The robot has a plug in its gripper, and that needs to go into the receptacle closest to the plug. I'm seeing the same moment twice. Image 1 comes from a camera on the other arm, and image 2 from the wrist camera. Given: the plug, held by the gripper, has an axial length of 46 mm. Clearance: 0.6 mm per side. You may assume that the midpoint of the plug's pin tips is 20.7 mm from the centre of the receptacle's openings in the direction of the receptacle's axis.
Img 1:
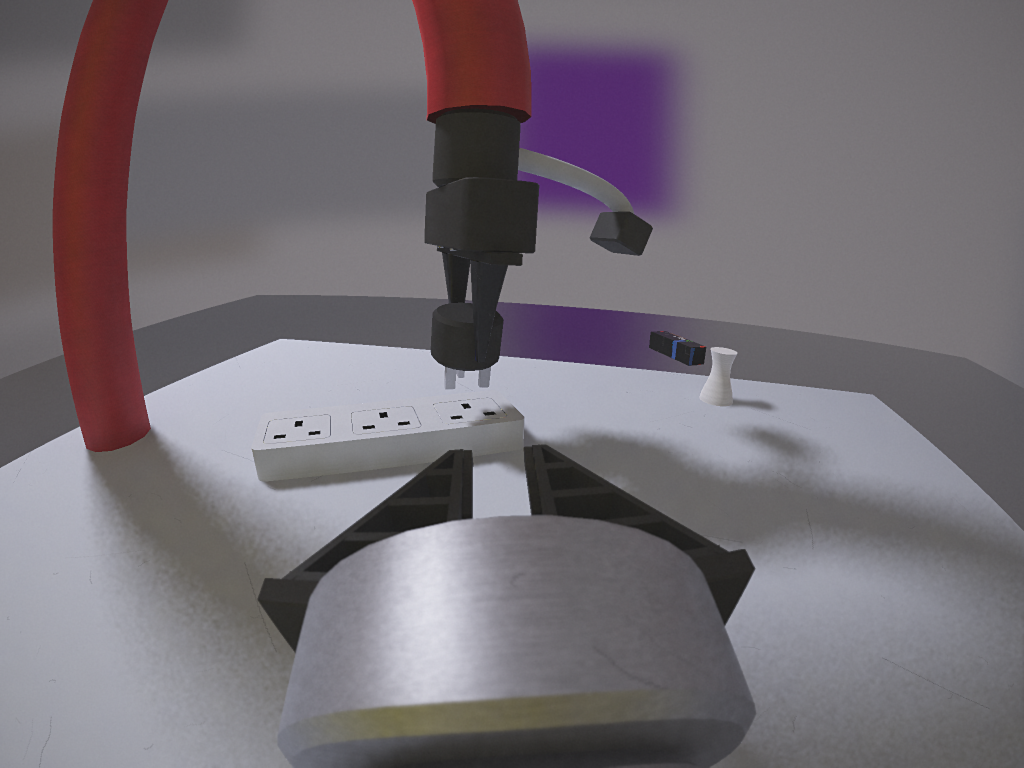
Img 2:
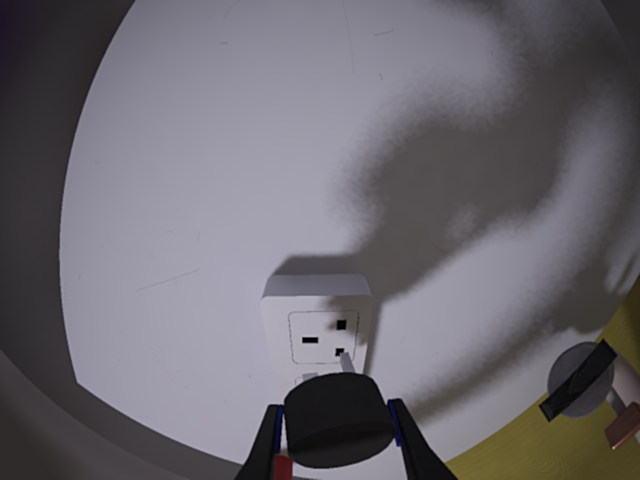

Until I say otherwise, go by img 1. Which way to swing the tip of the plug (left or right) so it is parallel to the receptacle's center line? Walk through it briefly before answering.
Tip at (462, 380)
30 mm back along its center line: (466, 336)
If it were straight, that would be at (462, 335)
The difference has a component of 3.8 px right
At about 1.61 px/mm, that's 3.8 / 1.61 = 2.4 mm
Its tail end leans asin(2.4 / 30) = 5° that way, so its tip points left
Answer: Right
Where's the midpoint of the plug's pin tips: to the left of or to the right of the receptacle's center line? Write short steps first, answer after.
Tip at (462, 380), receptacle at (469, 410)
Gap along the axis ≈ 20.7 mm
Pushed straight in, it lands at (463, 410)
Its miss has a component of 6.2 px left
Scale that way ≈ 1.52 px/mm
Offset = 6.2 / 1.52 = 4.1 mm
Answer: Left
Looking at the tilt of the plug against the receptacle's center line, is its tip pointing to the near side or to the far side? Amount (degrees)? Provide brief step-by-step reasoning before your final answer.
If it were straight, the plug would be seen about 71° from end-on
It's seen about 64° from end-on
Its tail end leans 71 - 64 = 7° to the near side, so its tip points to the far side
Answer: Far side, 7°
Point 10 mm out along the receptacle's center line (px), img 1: (469, 395)
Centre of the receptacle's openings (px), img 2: (323, 340)
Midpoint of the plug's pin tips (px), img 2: (324, 373)
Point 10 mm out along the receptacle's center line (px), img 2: (324, 352)
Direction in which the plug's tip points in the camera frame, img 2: [-0.16, -0.36, 0.92]
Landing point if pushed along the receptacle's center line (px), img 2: (323, 345)
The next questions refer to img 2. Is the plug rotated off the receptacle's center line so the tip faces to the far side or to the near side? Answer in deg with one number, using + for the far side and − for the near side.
2
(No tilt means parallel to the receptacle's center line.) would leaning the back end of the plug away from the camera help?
yes
